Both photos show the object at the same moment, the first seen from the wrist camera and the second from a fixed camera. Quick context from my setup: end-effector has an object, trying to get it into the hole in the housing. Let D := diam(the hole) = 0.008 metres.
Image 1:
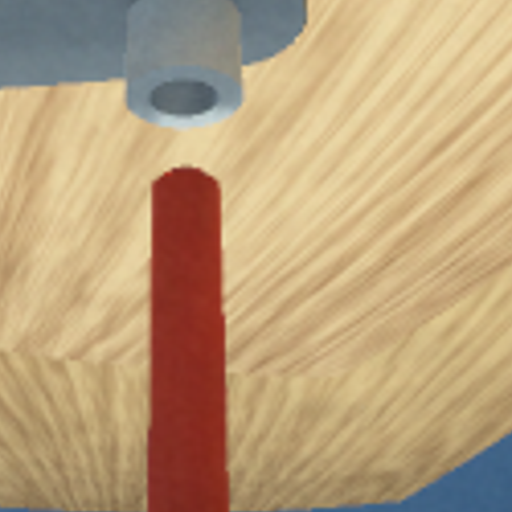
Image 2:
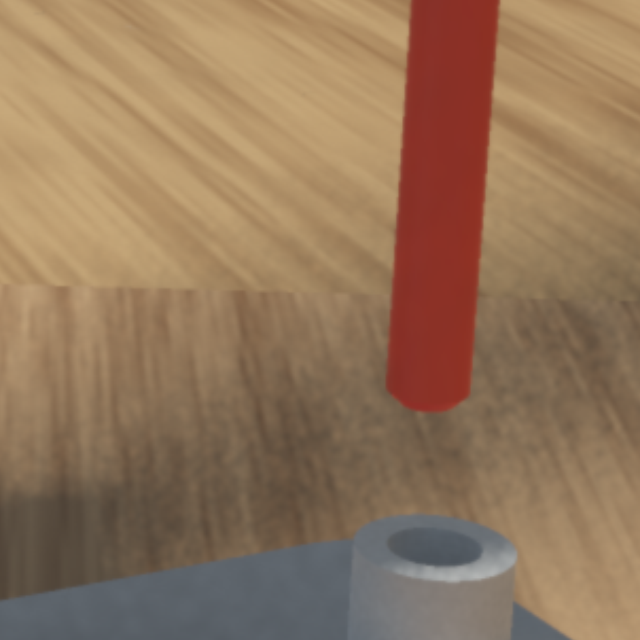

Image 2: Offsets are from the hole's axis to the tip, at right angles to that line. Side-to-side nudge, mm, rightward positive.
2 mm
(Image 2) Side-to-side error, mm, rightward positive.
-2 mm
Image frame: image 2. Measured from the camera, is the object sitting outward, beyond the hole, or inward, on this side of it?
Outward
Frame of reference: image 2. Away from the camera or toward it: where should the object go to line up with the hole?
Toward it
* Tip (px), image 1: [185, 176]
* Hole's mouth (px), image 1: [184, 98]
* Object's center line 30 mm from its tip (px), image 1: [188, 459]
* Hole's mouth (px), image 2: [434, 546]
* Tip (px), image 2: [426, 402]
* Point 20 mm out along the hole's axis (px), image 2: [450, 328]
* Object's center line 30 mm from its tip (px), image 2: [450, 64]
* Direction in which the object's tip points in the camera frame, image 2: [0.01, 0.95, 0.30]
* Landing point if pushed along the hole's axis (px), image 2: [417, 530]
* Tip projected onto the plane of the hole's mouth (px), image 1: [184, 82]
